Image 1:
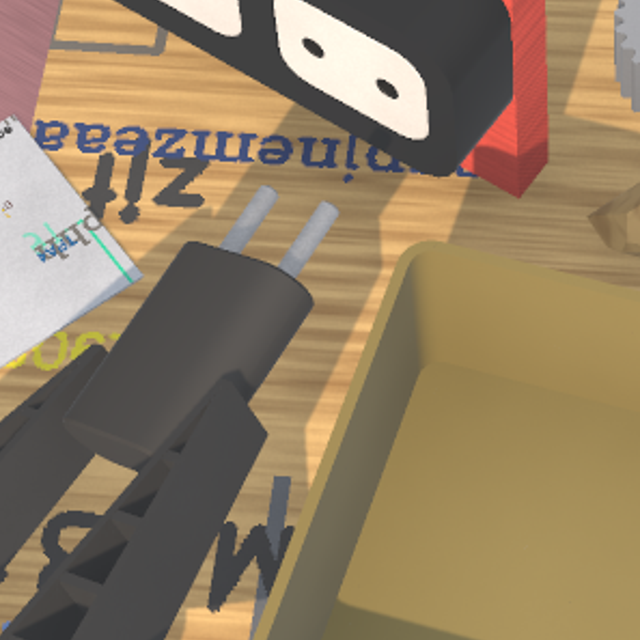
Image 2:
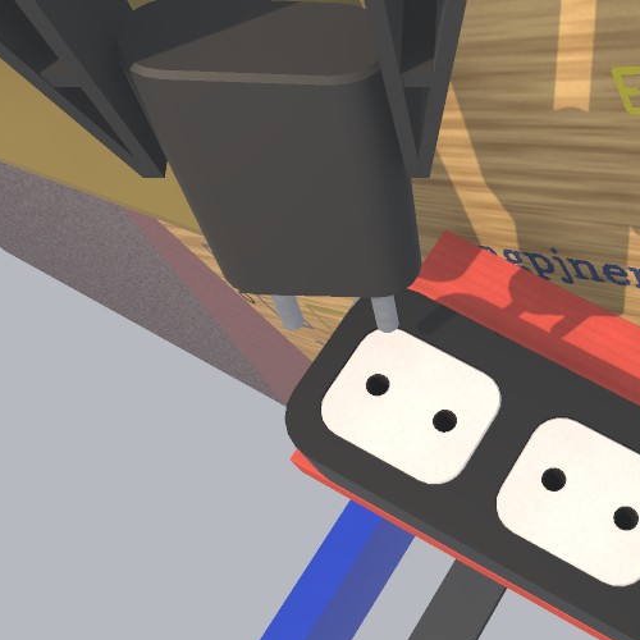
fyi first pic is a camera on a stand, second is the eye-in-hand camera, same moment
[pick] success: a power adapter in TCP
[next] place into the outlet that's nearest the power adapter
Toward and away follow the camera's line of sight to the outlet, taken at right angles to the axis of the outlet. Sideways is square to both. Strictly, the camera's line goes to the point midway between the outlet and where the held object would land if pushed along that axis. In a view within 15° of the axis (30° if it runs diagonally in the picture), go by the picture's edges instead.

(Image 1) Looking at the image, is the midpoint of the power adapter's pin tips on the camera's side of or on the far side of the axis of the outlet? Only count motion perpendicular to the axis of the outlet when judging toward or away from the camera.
camera's side
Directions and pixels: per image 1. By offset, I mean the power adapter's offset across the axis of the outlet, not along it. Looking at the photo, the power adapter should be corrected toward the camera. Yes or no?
No
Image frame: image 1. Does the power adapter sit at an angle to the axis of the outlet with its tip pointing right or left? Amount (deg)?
5° left
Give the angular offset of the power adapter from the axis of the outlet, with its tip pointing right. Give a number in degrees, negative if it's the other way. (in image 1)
-5
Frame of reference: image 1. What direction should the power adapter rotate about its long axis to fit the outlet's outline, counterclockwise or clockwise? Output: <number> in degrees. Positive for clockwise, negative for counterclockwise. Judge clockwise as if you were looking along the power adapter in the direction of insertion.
29
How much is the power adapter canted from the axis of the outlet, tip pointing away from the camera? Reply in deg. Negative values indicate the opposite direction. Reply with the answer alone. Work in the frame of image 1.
-7
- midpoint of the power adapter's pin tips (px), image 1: [301, 197]
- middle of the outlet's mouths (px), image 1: [349, 68]
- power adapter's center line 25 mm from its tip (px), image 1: [232, 298]
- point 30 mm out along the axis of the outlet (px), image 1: [263, 169]
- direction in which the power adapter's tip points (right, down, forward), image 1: [0.51, -0.76, 0.40]
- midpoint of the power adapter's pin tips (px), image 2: [341, 324]
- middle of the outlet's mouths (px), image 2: [411, 402]
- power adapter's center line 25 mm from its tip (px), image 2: [315, 238]
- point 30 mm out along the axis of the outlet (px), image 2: [389, 348]
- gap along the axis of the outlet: 31.7 mm
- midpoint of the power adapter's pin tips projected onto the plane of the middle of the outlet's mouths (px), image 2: [371, 385]
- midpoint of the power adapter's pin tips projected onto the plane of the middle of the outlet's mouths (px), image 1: [391, 89]
